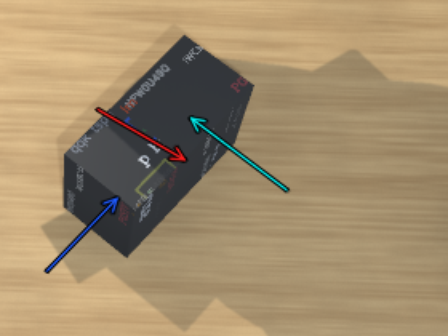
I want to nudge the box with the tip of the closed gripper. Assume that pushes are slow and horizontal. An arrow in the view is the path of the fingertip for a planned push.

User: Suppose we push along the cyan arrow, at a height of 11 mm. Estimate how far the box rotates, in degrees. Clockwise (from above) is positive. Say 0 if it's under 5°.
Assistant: -47
